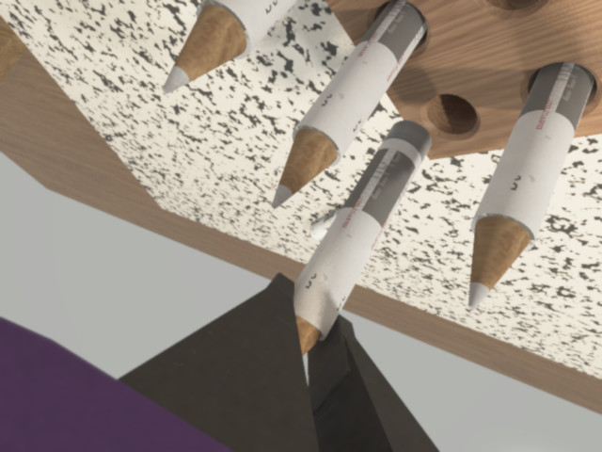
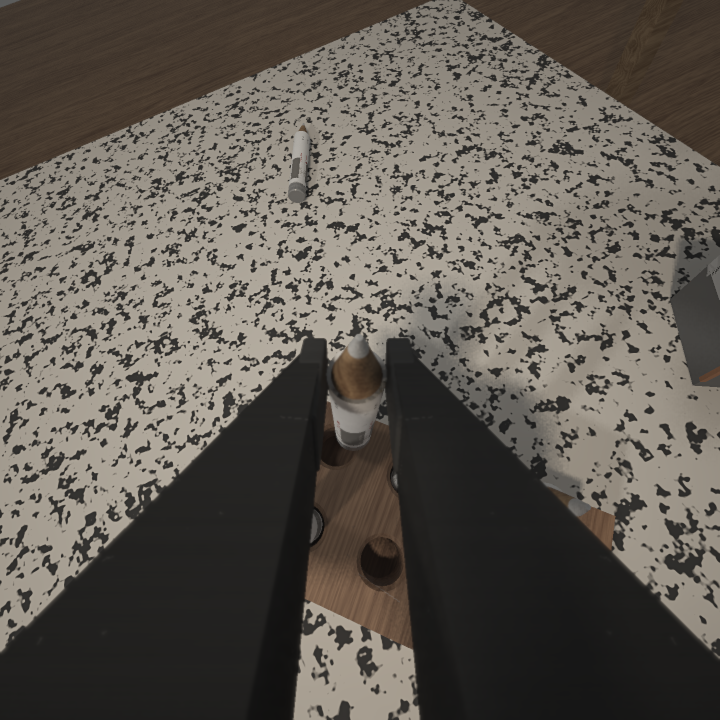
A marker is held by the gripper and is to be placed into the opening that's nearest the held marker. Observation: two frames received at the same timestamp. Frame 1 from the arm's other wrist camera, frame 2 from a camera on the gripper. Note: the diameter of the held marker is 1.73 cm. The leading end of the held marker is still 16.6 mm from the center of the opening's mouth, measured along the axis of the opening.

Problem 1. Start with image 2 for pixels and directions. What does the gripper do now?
Move the marker 9.0 mm left and 3.4 mm down in the image. Then guide it straight in.

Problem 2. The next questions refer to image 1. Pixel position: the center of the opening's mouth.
(449, 118)

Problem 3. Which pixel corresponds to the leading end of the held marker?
(411, 135)

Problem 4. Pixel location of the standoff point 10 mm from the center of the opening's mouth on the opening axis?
(440, 134)

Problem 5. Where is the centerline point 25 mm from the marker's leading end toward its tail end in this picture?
(385, 180)

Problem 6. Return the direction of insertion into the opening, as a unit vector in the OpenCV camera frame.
[0.50, -0.76, 0.42]

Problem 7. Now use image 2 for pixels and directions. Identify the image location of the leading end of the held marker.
(353, 433)

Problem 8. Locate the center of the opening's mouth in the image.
(336, 445)

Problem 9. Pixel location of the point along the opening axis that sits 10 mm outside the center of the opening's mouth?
(335, 442)

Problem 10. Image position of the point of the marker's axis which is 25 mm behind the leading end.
(354, 422)

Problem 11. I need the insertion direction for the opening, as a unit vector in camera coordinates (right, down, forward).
[-0.02, 0.39, 0.92]

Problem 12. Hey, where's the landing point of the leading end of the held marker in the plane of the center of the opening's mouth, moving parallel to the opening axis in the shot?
(353, 439)

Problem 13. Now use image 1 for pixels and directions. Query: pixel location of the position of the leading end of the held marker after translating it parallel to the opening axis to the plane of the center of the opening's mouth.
(427, 108)

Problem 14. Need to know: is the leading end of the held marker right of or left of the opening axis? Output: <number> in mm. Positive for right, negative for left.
-9.7

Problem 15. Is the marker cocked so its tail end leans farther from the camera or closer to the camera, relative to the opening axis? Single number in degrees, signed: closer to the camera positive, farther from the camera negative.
0

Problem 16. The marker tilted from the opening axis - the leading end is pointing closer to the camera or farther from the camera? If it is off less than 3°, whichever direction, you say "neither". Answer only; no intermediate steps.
neither
